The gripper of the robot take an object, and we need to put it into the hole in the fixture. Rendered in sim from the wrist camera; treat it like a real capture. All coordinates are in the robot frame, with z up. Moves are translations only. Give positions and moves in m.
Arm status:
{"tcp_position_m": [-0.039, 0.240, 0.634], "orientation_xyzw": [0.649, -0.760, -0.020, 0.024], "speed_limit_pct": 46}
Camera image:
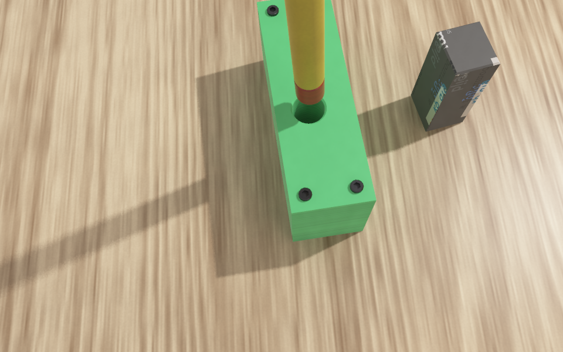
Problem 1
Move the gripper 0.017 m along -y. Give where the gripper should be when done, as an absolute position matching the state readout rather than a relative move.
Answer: [-0.039, 0.223, 0.634]
